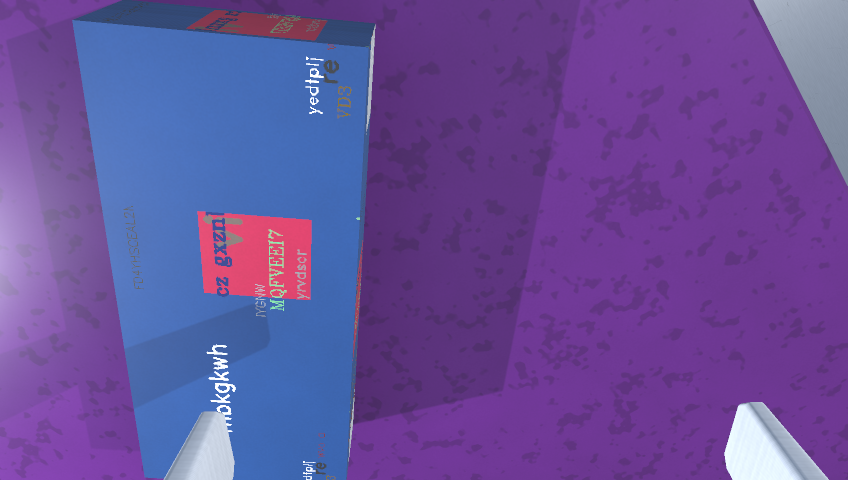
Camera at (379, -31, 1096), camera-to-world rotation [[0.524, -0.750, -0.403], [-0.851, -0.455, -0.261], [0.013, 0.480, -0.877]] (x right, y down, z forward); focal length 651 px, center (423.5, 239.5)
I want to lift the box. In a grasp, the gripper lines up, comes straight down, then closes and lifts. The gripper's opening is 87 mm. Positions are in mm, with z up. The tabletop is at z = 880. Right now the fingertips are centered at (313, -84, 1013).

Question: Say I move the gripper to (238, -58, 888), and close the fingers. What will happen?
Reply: A finger hits the box on the way in.
